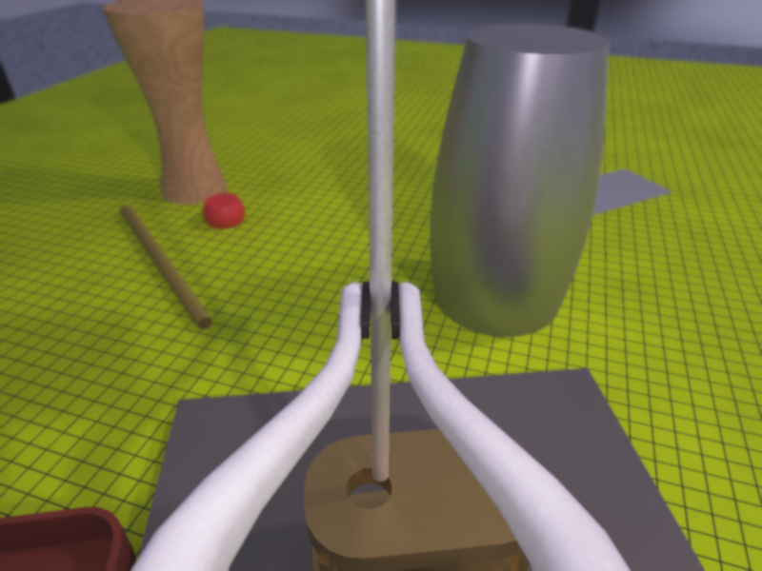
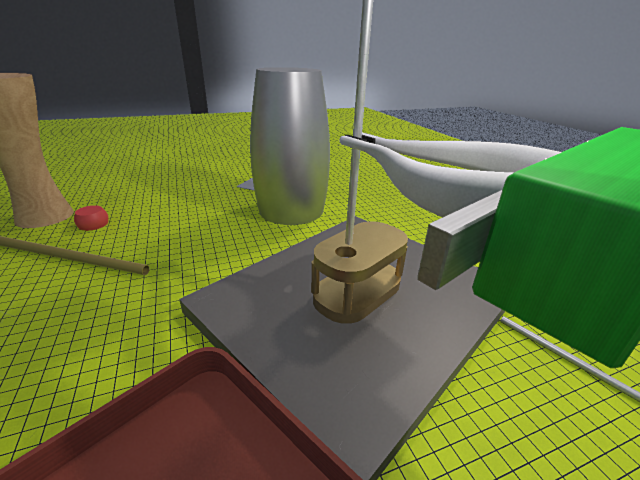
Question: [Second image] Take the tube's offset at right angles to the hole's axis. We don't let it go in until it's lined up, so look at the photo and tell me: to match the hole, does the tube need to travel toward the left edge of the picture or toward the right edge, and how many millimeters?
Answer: Toward the left edge, 1 mm
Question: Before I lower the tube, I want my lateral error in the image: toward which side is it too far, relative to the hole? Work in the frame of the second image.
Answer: The right.
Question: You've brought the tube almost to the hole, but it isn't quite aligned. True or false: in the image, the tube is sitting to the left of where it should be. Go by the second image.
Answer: False
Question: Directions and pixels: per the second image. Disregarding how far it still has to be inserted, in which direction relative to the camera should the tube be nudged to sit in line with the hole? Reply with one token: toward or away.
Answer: toward
